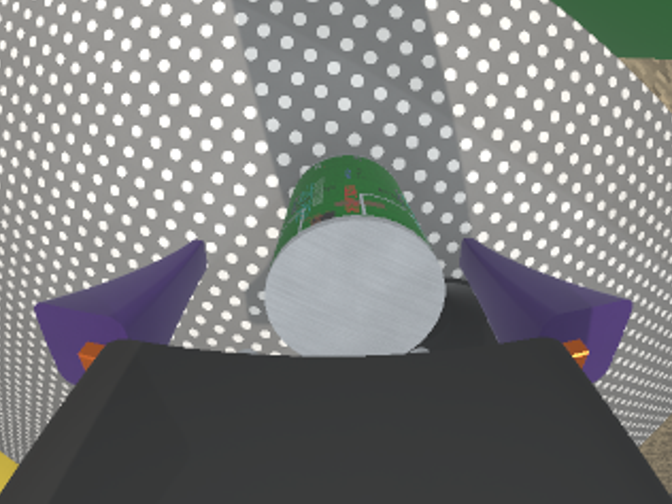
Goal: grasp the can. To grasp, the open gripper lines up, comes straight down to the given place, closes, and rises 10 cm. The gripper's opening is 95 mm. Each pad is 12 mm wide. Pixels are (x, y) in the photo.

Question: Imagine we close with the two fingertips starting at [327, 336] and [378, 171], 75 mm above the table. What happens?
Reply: It's held firmly, and lifts cleanly.
